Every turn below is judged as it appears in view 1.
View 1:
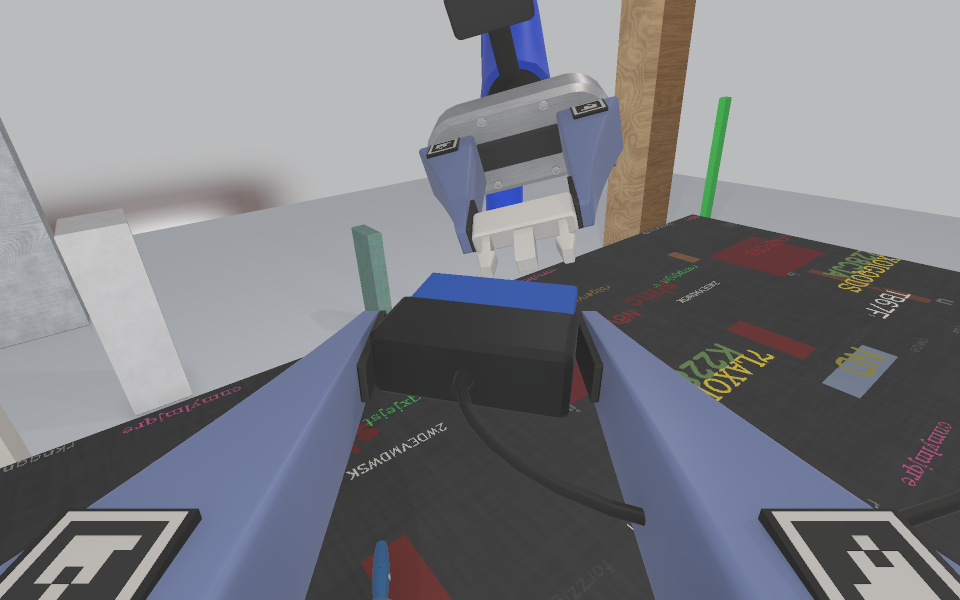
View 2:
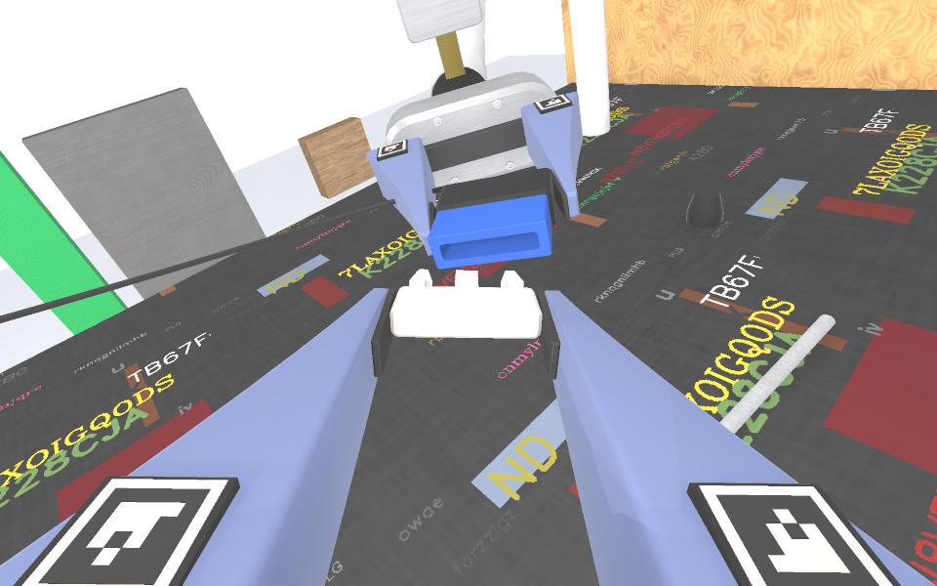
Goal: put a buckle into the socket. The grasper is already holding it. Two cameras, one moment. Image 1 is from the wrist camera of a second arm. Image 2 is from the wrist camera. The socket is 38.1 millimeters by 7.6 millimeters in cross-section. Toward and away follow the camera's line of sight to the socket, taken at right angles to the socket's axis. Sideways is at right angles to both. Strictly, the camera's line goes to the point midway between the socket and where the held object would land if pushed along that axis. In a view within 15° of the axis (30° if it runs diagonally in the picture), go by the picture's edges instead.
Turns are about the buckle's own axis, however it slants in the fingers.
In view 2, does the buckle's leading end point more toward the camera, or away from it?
away
